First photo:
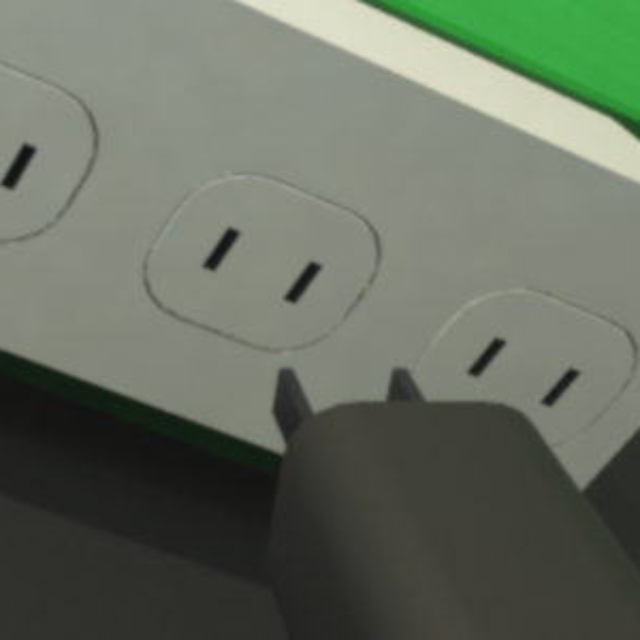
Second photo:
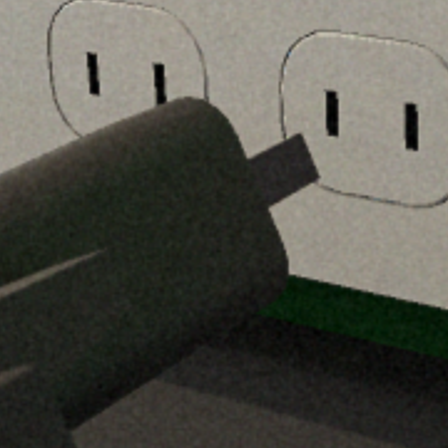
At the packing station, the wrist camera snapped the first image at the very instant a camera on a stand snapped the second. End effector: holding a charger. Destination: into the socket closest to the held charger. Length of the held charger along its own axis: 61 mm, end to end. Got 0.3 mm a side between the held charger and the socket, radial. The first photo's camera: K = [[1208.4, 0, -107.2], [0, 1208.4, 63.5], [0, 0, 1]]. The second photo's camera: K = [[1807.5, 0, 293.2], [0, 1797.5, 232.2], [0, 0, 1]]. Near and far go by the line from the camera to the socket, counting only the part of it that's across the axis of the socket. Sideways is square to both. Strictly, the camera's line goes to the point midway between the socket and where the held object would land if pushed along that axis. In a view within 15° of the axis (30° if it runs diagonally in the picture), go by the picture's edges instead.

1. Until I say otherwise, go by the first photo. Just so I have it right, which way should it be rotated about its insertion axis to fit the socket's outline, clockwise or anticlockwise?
Clockwise
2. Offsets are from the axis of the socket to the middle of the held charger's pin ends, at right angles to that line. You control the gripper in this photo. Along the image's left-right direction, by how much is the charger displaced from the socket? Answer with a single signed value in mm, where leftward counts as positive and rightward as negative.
-1.3 mm
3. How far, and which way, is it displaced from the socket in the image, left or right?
1.3 mm right
